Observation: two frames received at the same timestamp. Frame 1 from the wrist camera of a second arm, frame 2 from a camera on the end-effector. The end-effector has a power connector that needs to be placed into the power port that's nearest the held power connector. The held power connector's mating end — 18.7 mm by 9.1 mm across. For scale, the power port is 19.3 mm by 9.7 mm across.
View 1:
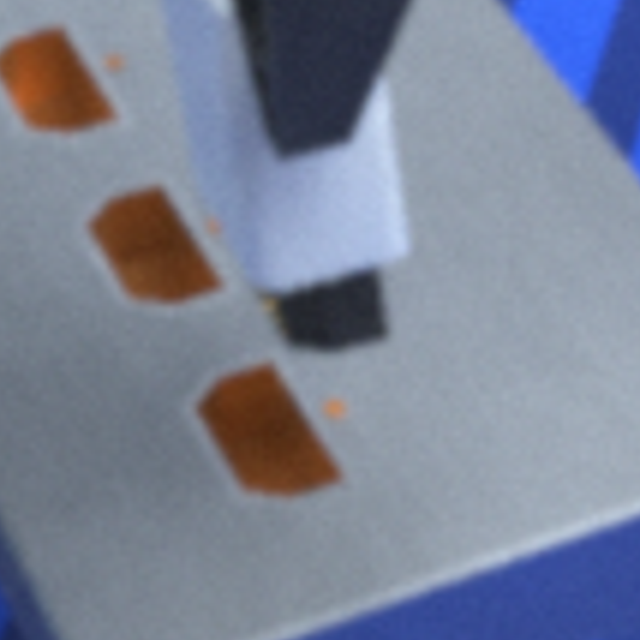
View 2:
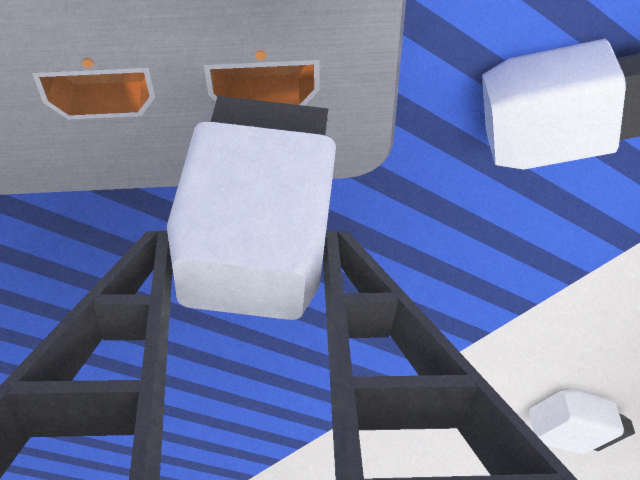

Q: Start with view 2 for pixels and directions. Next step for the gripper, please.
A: Swing the power connector's back end 9° right, pivoting on its tip. Twist it 4° counterclockwise, as seen from its back end. Shift the power connector 1.5 mm left and 6.2 mm away from the camera. Then push it straight in.
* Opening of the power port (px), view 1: (263, 434)
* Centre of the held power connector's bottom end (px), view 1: (313, 303)
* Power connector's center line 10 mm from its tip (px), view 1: (298, 212)
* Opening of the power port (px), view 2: (263, 87)
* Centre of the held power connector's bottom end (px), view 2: (272, 120)
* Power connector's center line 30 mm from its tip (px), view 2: (245, 259)
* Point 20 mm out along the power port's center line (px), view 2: (264, 163)
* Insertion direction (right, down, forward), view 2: [-0.05, -0.79, 0.62]
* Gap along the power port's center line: 16.1 mm
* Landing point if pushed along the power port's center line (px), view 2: (271, 60)
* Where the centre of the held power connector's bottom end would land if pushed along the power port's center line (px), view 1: (327, 426)
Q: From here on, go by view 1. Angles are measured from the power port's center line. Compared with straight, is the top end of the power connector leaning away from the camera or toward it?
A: Away
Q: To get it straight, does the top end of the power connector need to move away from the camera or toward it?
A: Toward
